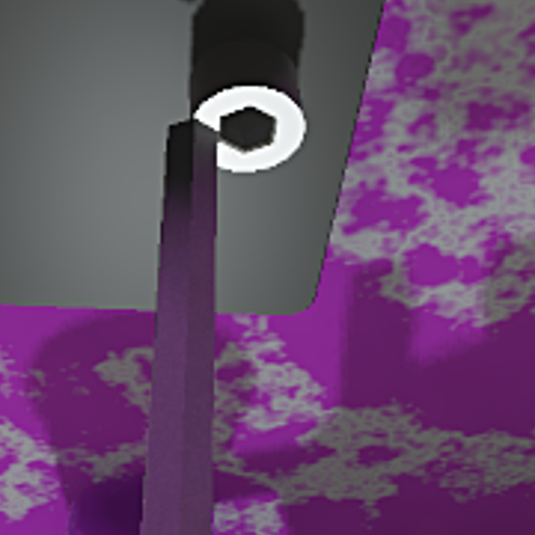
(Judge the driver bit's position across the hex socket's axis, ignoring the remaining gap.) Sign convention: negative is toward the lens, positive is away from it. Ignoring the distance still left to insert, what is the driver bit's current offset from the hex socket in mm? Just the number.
-3.2

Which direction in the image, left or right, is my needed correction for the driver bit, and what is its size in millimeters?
Right, 6.6 mm

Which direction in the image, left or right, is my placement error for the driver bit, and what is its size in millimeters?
Left, 6.6 mm

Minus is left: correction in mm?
6.6 mm

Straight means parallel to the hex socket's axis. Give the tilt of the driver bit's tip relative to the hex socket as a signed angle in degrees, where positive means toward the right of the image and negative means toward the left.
+3.1°

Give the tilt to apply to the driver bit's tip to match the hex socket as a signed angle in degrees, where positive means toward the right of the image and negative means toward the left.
-3.1°
